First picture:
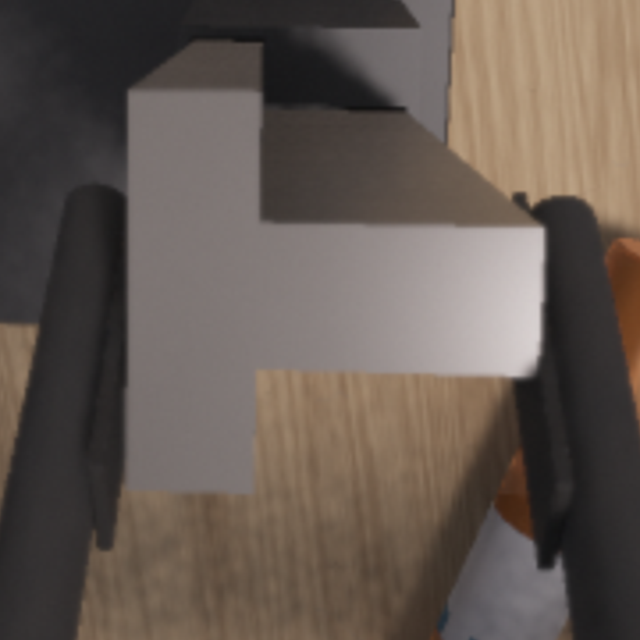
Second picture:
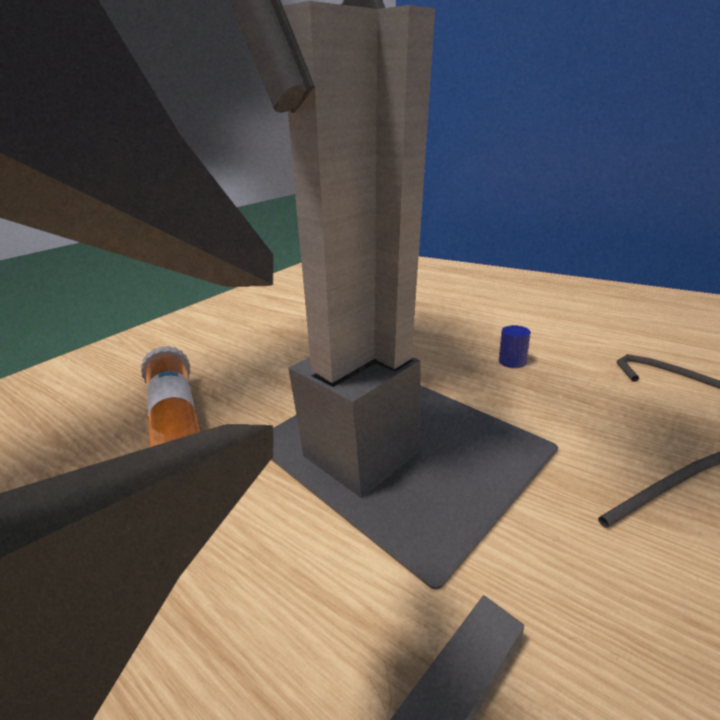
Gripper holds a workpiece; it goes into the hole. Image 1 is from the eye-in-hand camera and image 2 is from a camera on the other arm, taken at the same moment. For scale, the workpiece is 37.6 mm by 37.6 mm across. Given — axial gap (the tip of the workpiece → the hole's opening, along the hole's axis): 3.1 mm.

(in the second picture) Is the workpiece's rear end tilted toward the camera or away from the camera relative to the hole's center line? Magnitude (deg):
Toward, 5°
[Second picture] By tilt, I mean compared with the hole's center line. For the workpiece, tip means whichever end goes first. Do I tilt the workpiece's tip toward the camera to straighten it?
Yes.
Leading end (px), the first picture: (299, 148)
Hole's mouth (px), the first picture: (296, 146)
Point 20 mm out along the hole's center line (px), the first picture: (297, 171)
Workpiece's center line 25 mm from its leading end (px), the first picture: (303, 166)
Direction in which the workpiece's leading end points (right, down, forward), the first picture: [0.06, -0.13, 0.99]
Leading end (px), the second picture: (353, 358)
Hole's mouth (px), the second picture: (353, 363)
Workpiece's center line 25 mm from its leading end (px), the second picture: (351, 308)
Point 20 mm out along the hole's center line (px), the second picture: (350, 323)
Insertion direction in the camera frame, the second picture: [0.07, 0.88, 0.48]
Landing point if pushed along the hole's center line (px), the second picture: (353, 364)
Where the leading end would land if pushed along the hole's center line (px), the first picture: (299, 145)
